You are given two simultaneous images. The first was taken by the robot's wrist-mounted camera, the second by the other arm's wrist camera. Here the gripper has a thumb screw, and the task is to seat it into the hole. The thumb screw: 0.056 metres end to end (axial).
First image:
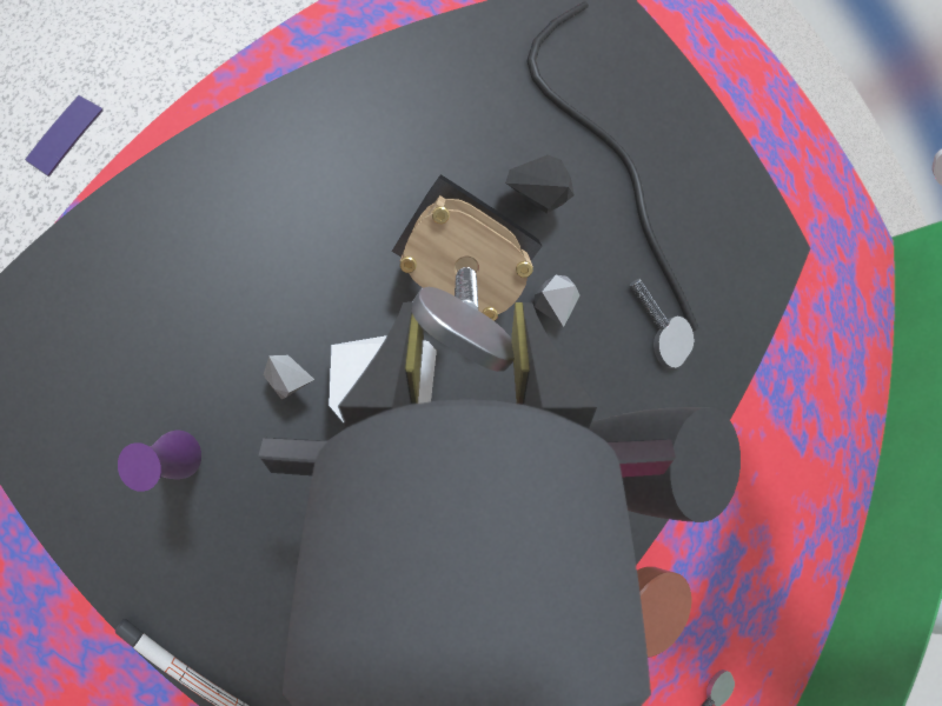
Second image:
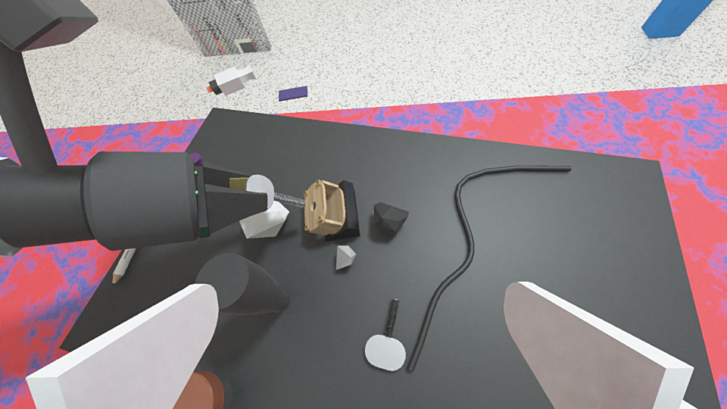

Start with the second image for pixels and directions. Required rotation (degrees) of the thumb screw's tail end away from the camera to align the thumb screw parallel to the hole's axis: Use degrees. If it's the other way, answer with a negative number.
0

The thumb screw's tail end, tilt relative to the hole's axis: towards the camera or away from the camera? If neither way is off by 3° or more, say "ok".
ok
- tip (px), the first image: (466, 276)
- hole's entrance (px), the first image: (466, 268)
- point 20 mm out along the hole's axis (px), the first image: (466, 286)
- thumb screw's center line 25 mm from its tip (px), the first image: (465, 302)
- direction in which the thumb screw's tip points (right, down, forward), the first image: [-0.01, -0.47, 0.88]
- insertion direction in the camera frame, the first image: [-0.01, -0.47, 0.88]
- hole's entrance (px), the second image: (313, 206)
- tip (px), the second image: (304, 203)
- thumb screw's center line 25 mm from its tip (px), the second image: (279, 197)
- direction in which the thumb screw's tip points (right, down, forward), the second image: [0.75, 0.22, 0.63]
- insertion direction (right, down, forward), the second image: [0.75, 0.22, 0.63]
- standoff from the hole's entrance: 10 mm
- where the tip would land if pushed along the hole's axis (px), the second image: (313, 206)
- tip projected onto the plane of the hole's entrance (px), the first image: (466, 268)
